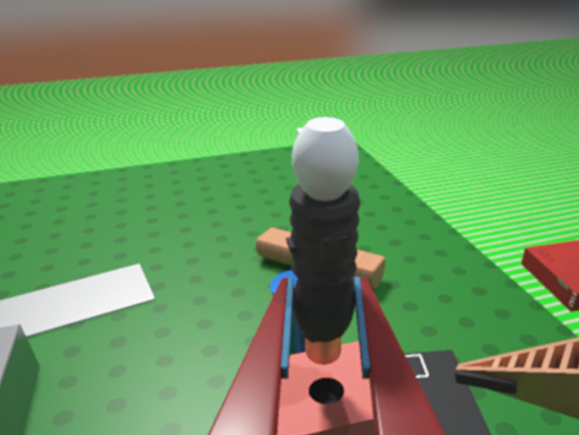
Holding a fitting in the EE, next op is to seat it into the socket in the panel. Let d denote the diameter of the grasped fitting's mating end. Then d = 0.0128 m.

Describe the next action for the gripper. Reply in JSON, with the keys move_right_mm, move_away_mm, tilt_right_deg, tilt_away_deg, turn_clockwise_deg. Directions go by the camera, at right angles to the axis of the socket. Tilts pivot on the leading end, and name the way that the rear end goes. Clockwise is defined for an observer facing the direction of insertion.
{"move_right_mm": 0.9, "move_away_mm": -3.1, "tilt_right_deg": -1, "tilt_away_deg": 3, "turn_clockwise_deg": 0}
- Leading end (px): x=323, y=352
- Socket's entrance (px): x=326, y=390
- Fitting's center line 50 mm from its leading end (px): x=324, y=233
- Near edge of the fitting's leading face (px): x=323, y=364
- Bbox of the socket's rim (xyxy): [308, 377, 344, 404]
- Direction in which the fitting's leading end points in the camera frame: [0.00, 0.80, 0.60]
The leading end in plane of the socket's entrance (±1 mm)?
No
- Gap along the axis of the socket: 16.4 mm
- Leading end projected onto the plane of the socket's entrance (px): x=323, y=384
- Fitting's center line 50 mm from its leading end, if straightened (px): x=321, y=229
